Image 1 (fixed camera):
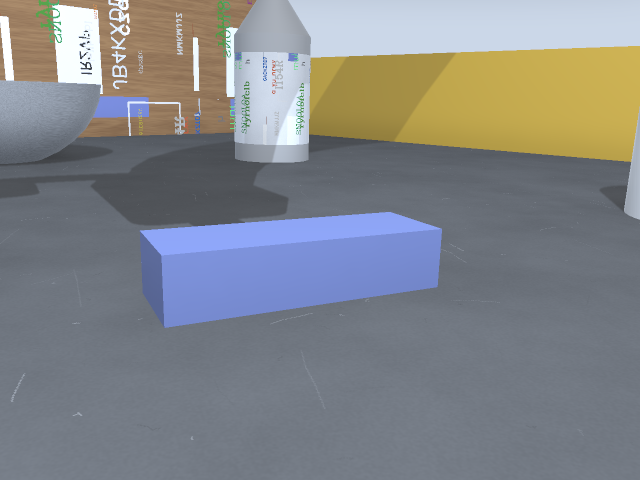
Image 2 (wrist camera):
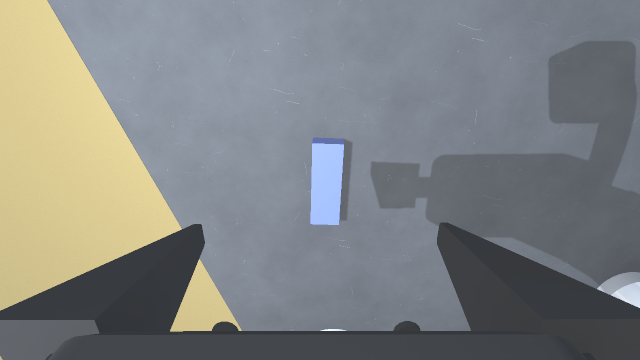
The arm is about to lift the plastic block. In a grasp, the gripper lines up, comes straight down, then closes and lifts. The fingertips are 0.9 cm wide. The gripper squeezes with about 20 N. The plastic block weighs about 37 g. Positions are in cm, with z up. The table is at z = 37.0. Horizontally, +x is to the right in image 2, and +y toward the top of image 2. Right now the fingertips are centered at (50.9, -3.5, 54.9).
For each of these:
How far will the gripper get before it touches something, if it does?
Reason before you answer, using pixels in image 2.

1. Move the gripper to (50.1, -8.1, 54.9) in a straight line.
Path of the gripper's tip: (320, 232) to (302, 320)
Height above the table: 17.9 cm to 17.9 cm
Nothing is in the way.
Answer: All the way
